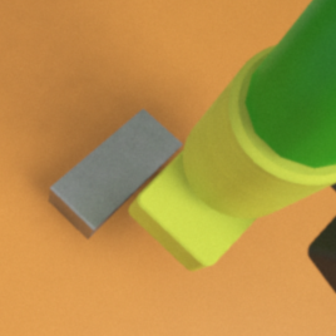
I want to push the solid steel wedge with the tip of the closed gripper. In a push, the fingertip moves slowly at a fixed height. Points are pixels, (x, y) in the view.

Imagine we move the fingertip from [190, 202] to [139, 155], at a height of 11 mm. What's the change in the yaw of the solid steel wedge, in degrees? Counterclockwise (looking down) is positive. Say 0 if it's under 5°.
22
